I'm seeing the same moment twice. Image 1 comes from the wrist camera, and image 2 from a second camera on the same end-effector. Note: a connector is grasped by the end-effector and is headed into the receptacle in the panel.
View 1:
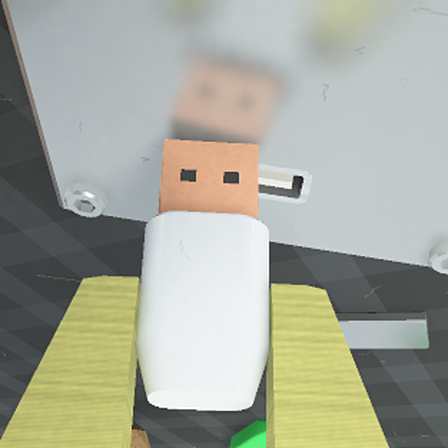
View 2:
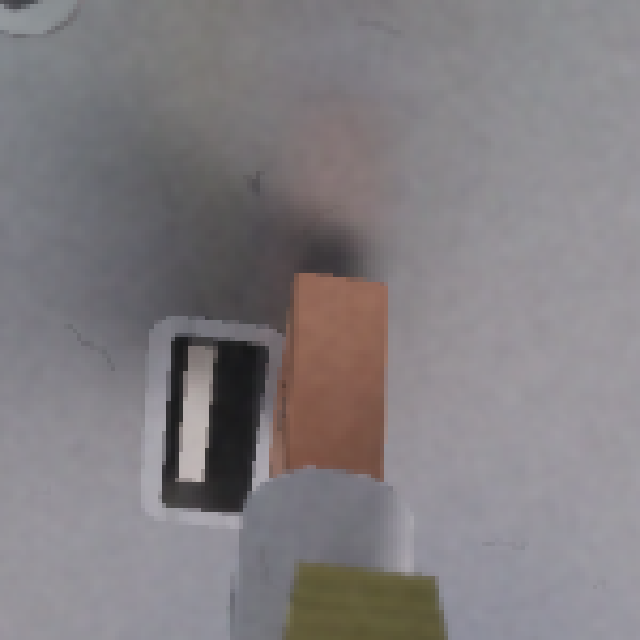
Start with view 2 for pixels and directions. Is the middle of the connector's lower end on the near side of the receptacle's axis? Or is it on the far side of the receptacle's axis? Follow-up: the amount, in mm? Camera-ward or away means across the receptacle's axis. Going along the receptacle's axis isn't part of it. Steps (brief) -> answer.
View 2: tip at (326, 359), receptacle at (212, 429)
View 1: tip at (210, 152), receptacle at (257, 180)
Let g be the gap along the axis, d the offset away from view 2's camera, and s the offset to the right in view 2
s ≈ 5.7 mm
In view 2 it looks -3.9 mm out along the axis: 0.7 g + 0.72 d - 0.03 s = -3.9
In view 1 it looks -6.5 mm across the axis (right is positive): 1.0 d - 0.08 s = -6.5
Solving: g = 0.9 mm, d = -6.0 mm
So: near side, 6.0 mm

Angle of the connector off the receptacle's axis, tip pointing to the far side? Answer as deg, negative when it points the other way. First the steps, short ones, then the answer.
Tip at (326, 359)
10 mm back along its center line: (319, 525)
If it were straight, that would be at (323, 508)
The difference has a component of 18.9 px to the far side
At about 14.84 px/mm, that's 18.9 / 14.84 = 1.3 mm
Its tail end leans asin(1.3 / 10) = 7° that way, so its tip points to the near side
So: -7

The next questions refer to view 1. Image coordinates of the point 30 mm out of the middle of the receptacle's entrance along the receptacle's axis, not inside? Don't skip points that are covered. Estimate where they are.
(223, 381)

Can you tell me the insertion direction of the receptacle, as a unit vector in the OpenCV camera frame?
[0.15, -0.90, 0.42]

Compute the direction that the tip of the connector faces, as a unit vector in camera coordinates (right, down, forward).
[0.02, -0.91, 0.41]

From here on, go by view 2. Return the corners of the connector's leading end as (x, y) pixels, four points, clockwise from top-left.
(295, 267), (390, 279), (354, 441), (270, 430)

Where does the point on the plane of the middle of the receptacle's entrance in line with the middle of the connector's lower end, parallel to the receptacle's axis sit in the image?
(327, 347)

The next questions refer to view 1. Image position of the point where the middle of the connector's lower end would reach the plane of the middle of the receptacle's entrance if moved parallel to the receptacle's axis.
(212, 147)
